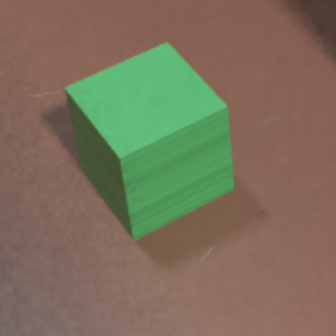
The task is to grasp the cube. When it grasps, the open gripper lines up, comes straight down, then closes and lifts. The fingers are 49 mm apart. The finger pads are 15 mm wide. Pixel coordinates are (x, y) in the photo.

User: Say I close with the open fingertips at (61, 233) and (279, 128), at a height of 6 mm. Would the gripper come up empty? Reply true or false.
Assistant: false
